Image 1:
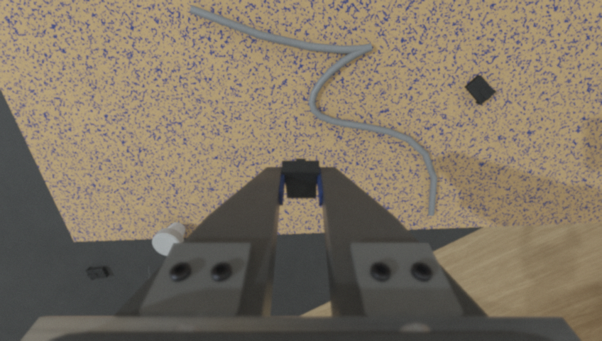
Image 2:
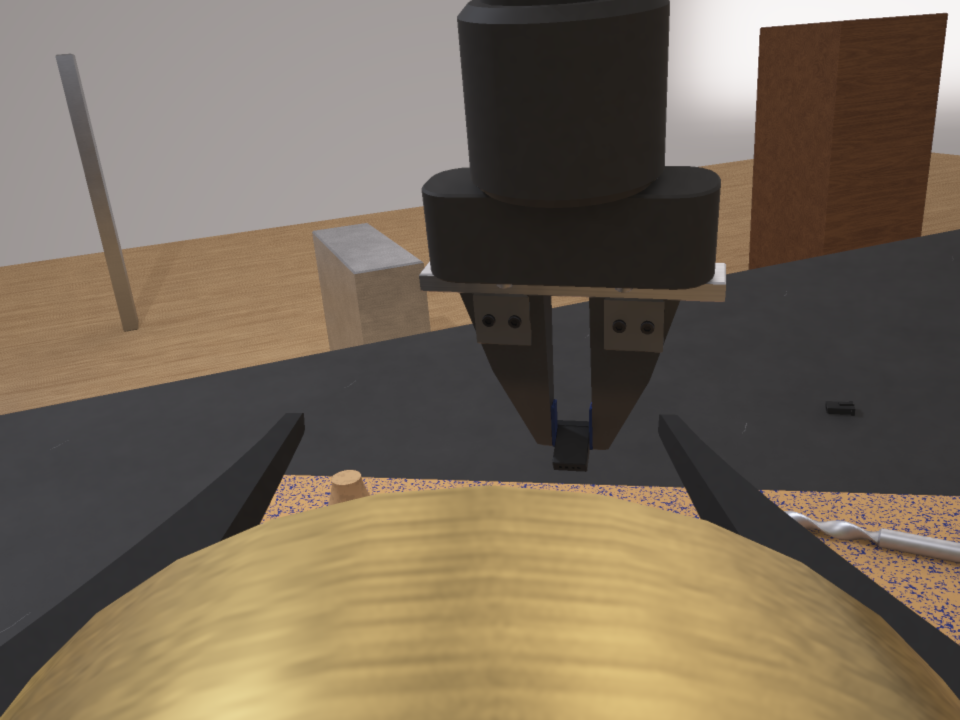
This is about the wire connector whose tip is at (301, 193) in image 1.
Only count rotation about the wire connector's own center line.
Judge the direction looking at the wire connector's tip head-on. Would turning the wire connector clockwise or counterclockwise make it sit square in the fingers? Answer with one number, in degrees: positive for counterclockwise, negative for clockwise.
-1
